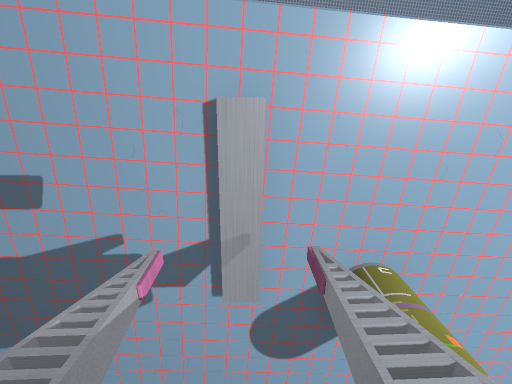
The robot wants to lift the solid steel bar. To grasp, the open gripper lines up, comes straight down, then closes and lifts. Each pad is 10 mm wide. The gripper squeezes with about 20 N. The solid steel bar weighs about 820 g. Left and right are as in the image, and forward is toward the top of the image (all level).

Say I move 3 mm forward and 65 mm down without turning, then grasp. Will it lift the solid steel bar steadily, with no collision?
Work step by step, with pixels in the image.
Open fingertips: (187, 210) and (290, 208)
Their height above the table: 4 mm
Way in: clear.
The fingers overlap it by 12 mm from their tips.
Width at the pads: 35 mm
Once gripped, the pads press on it head-on.
Weight: about 820 g
Center of mass: (241, 211), 0 mm horizontally from the middle of where it's gripped
The pads can hold that.
Answer: Yes.

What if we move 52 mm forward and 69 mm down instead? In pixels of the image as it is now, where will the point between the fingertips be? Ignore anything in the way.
(237, 154)

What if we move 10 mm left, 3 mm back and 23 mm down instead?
(223, 239)

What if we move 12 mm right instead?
(253, 254)
